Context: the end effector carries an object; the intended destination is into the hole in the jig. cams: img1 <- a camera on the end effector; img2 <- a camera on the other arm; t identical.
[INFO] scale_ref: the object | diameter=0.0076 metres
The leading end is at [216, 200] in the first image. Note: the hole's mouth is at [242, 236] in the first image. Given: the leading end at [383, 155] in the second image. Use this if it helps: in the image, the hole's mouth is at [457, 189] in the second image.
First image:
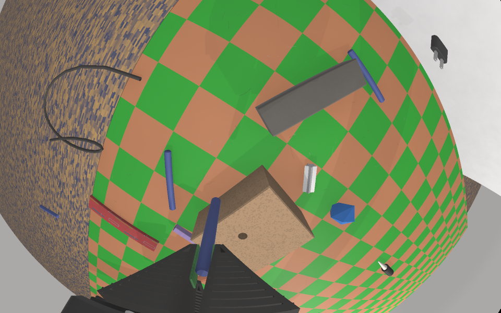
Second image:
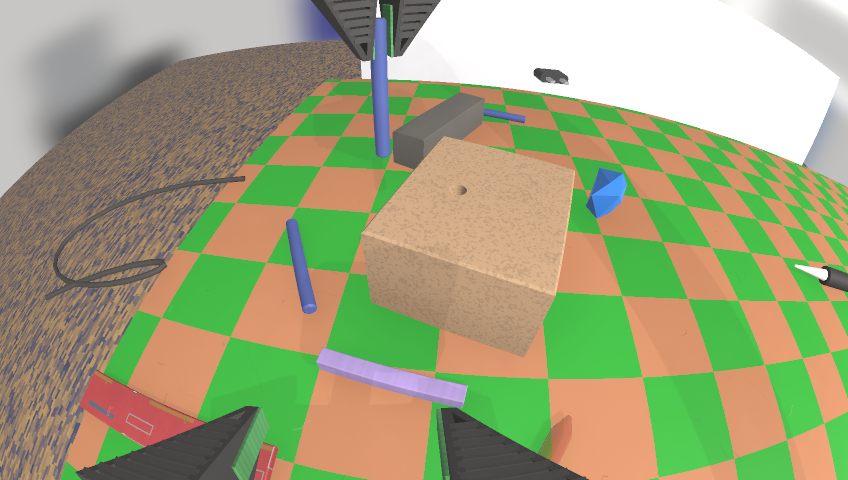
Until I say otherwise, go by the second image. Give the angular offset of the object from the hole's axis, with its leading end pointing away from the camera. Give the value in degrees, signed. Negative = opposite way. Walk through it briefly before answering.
If it were straight, the object would be seen about 60° from end-on
It's seen about 61° from end-on
Its tail end leans 61 - 60 = 1° further from the camera, so its leading end points nearer to the camera
So: -1
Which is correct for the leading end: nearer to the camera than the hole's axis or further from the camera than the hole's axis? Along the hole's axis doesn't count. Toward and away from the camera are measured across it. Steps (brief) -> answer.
The second image: leading end at [383, 155], hole at [457, 189]
The first image: leading end at [216, 200], hole at [242, 236]
Let g be the gap along the axis, d the offset away from the second image's camera, and s the offset to the right in the second image
s ≈ -36.4 mm
In the second image it looks 14.4 mm out along the axis: 0.81 g + 0.58 d + 0.08 s = 14.4
In the first image it looks -28.0 mm out along the axis: 0.68 g - 0.65 d + 0.35 s = -28.0
Solving: g = 2.6 mm, d = 26.2 mm
So: further
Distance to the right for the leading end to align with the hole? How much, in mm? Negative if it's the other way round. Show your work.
Leading end at [383, 155], hole at [457, 189]
Gap along the axis ≈ 2.6 mm
Pushed straight in, it lands at [383, 159]
Its miss has a component of 74.8 px to the left
Scale that way ≈ 2.05 px/mm
Offset = 74.8 / 2.05 = 36.5 mm
So: 36.5
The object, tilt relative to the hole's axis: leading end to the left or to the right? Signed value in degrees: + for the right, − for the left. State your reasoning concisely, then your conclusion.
Leading end at [383, 155]
50 mm back along its center line: [378, 60]
If it were straight, that would be at [379, 60]
The difference has a component of 0.5 px to the left
At about 2.23 px/mm, that's 0.5 / 2.23 = 0.2 mm
Its tail end leans asin(0.2 / 50) = 0° that way
So: 0
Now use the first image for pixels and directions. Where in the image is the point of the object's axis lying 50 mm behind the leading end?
[207, 245]
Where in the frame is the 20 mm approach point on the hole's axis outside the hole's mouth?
[243, 252]
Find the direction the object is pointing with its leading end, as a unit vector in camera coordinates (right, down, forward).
[-0.05, -0.28, 0.96]
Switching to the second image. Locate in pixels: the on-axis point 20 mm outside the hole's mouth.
[461, 152]
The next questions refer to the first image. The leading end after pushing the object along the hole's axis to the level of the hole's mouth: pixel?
[216, 199]
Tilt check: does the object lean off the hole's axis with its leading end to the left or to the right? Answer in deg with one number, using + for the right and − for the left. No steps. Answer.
0
